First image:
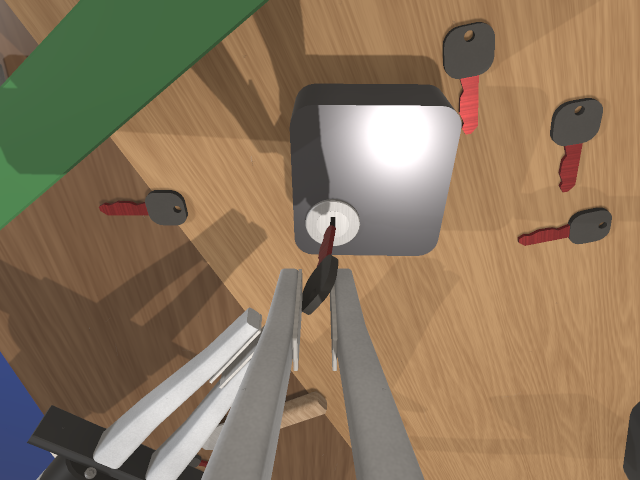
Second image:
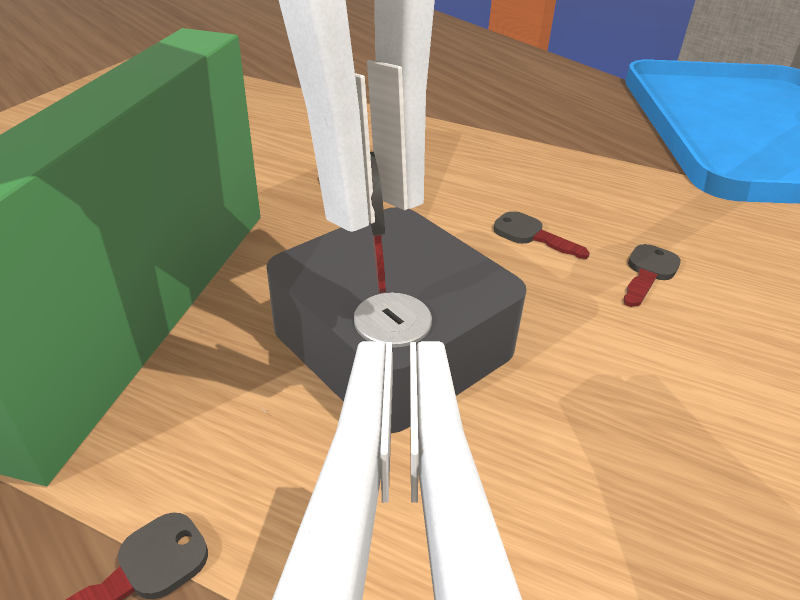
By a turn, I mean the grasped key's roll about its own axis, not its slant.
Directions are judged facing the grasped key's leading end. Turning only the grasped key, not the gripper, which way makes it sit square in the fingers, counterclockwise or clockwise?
Clockwise
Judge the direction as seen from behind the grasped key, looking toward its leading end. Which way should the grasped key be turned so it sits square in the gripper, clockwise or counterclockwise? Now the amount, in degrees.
Counterclockwise, 32°
